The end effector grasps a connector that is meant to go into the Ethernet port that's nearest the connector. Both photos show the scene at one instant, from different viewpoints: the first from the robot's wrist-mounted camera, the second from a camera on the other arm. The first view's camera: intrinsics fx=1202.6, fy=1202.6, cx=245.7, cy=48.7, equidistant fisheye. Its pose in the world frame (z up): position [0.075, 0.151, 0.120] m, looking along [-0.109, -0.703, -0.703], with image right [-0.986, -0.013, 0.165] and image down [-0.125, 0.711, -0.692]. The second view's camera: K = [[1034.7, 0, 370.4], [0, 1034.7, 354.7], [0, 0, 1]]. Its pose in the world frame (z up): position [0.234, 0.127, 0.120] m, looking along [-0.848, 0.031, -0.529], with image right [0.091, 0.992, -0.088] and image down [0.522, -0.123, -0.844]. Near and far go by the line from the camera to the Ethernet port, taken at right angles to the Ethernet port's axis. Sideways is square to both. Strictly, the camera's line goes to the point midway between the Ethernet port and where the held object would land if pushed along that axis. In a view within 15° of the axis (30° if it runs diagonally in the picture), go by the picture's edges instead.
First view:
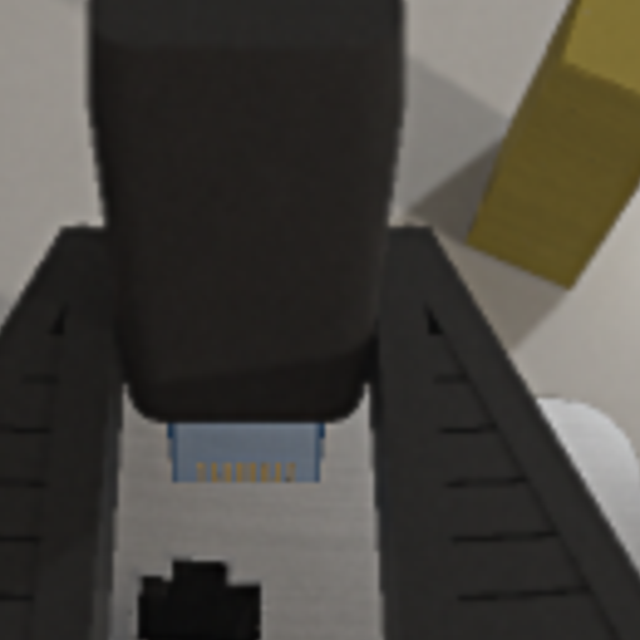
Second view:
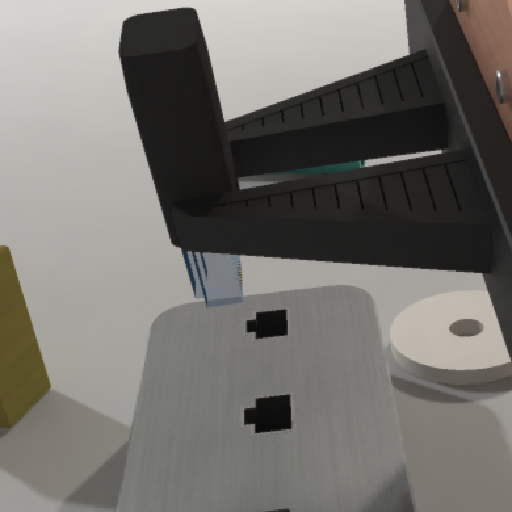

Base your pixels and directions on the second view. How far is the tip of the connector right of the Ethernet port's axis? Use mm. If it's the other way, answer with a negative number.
-4.9
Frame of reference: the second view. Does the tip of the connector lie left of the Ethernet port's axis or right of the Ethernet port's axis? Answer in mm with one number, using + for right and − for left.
-4.9
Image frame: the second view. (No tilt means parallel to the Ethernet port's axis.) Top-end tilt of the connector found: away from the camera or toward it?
The top end is tilted 9° toward the camera.
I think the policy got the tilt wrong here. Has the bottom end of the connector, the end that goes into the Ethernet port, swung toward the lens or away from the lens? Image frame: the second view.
away
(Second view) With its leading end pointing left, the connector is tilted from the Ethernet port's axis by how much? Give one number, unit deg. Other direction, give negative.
-3
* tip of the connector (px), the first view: x=246, y=449
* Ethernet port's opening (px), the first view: x=199, y=613
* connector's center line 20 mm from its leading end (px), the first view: x=246, y=313
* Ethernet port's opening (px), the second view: x=273, y=413
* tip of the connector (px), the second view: x=224, y=286
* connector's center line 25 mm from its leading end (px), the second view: x=195, y=172
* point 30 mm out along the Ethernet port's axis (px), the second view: x=251, y=282
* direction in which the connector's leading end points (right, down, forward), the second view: [0.11, 0.74, 0.66]
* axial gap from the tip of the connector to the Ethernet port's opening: 30.0 mm
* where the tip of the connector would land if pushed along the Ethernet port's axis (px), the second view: x=249, y=417
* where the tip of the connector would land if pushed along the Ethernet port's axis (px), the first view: x=197, y=569
